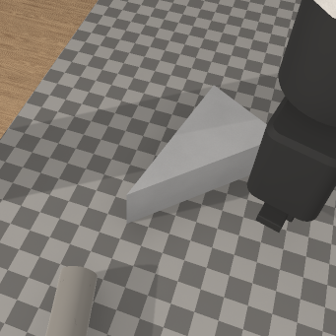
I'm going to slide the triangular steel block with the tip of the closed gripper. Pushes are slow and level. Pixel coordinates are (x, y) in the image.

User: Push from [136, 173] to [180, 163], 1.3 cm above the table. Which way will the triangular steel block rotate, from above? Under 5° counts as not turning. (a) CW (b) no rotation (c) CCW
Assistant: c
